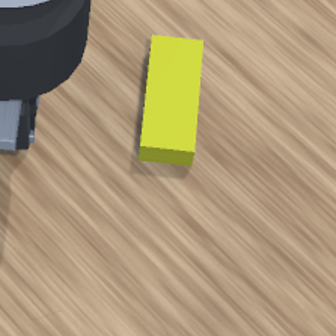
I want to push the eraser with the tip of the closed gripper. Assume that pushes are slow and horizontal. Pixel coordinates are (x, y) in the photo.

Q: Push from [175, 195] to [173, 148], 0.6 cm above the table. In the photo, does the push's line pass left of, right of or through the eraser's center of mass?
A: Through it

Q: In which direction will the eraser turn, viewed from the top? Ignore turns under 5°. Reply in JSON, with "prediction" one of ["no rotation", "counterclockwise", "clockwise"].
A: {"prediction": "no rotation"}
